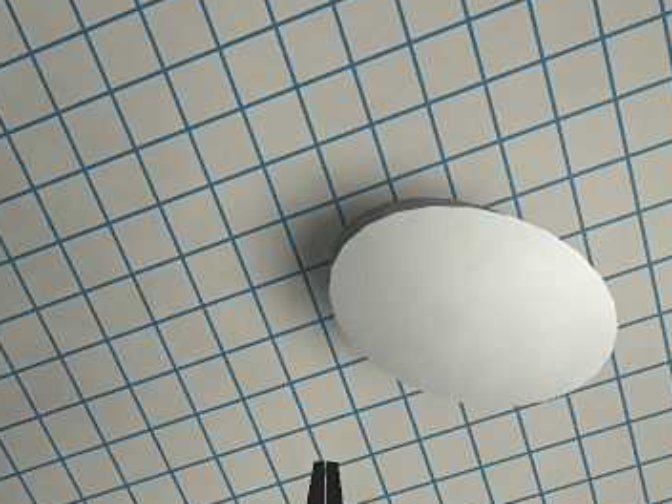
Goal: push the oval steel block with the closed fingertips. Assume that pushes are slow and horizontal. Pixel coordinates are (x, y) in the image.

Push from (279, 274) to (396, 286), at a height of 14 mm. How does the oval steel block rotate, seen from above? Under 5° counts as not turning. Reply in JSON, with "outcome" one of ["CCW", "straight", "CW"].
{"outcome": "straight"}
